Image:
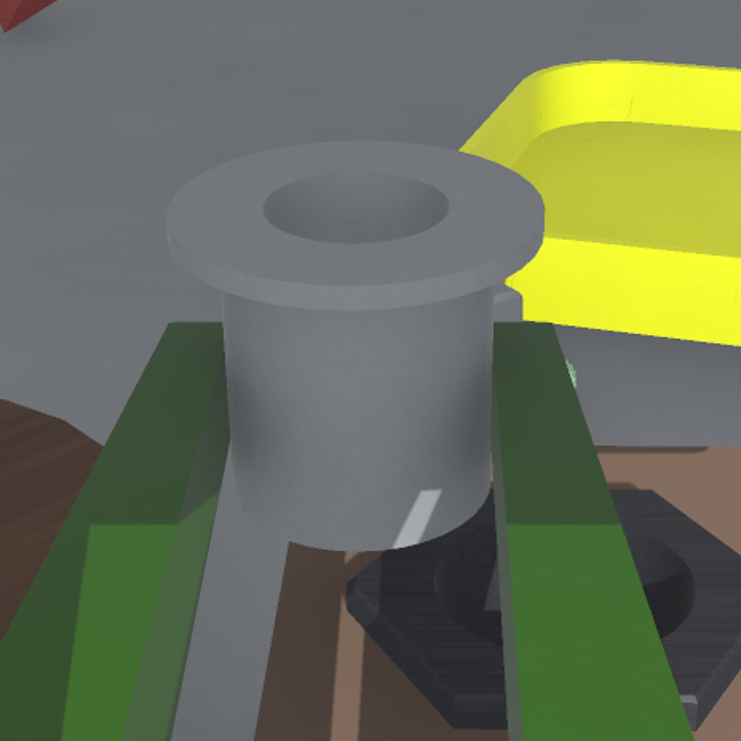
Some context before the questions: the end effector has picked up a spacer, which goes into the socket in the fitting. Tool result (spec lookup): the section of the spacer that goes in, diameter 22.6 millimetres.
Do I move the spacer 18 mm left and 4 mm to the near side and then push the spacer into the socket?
No. That move goes the wrong way. Swing the spacer's upper end 2° to the far side, pivoting on its lower end. Move the spacer 18 mm right and 4 mm to the near side. Then push it straight in.
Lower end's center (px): (362, 479)
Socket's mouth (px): (564, 581)
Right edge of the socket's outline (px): (694, 582)
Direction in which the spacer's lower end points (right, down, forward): [0.00, 0.89, 0.46]
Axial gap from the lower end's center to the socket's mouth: 8 mm
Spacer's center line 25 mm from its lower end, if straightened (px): (356, 212)
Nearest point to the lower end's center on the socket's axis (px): (567, 501)
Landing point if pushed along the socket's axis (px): (364, 557)
